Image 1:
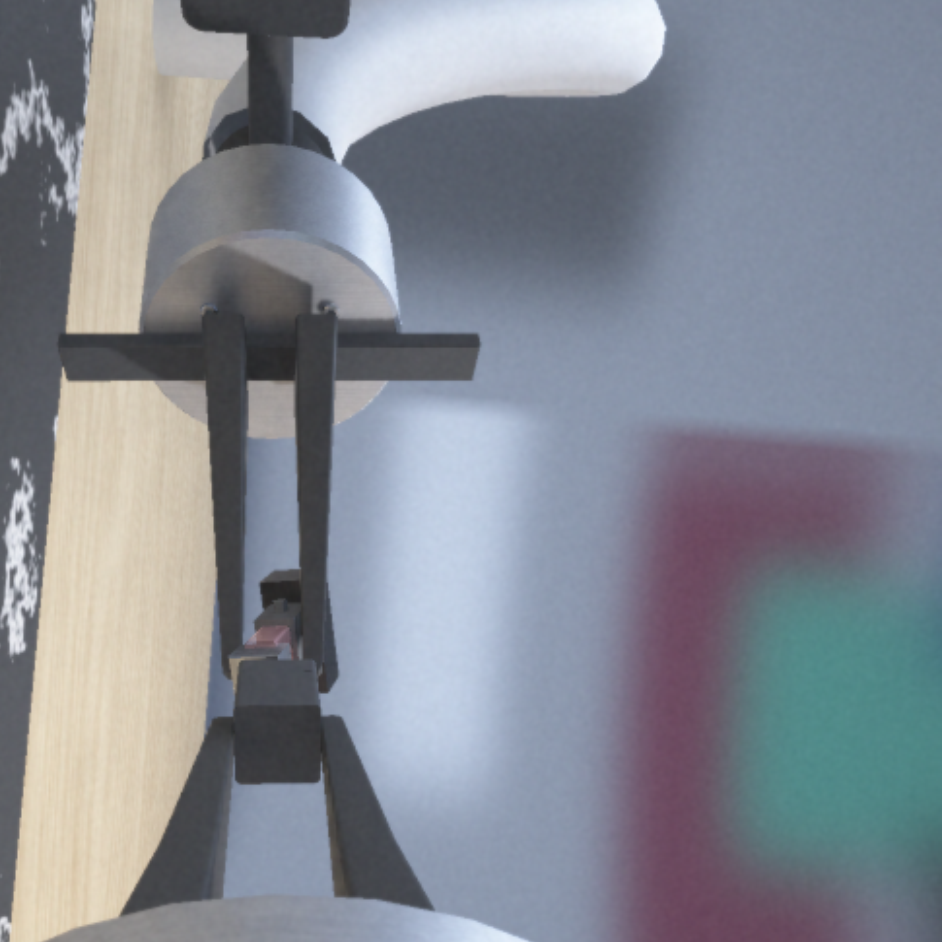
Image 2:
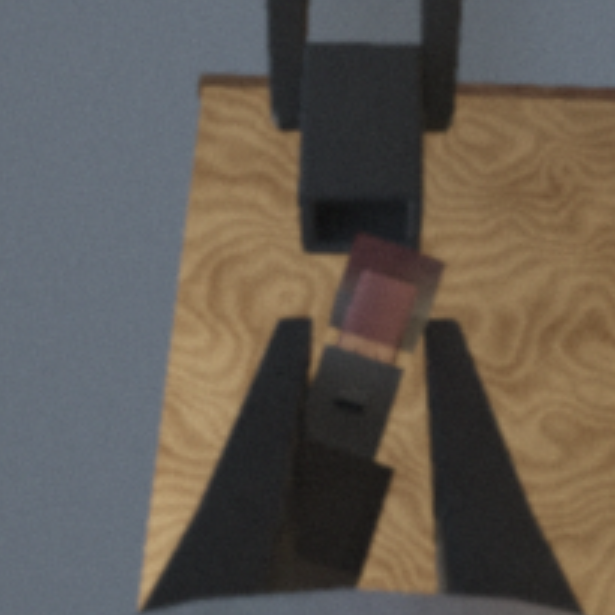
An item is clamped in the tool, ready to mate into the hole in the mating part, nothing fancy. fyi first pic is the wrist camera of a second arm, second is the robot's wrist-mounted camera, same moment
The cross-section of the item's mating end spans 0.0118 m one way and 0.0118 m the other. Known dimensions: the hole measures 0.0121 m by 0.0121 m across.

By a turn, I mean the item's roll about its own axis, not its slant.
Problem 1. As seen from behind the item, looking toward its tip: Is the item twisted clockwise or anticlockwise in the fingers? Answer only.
clockwise
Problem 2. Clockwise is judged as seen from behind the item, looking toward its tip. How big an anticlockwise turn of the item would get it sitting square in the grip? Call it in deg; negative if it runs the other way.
7
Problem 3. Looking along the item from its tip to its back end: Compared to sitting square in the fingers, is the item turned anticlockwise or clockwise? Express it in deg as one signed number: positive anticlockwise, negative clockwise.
7
